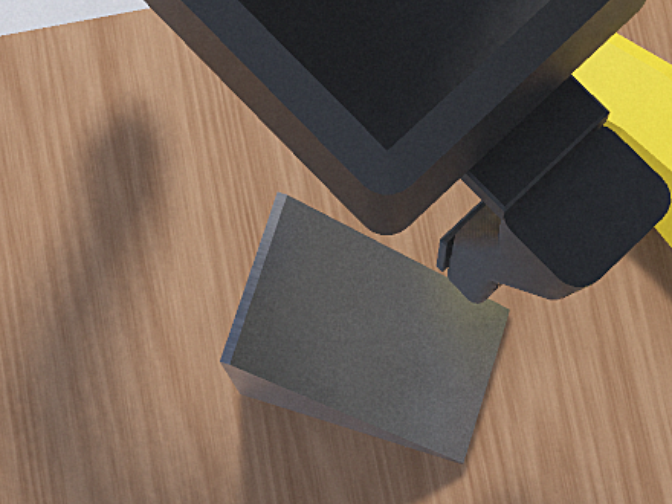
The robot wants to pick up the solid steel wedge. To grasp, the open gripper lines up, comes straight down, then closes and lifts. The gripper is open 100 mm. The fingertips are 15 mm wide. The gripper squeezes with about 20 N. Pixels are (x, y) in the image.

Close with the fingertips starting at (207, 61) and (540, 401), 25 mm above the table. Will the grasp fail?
Yes.
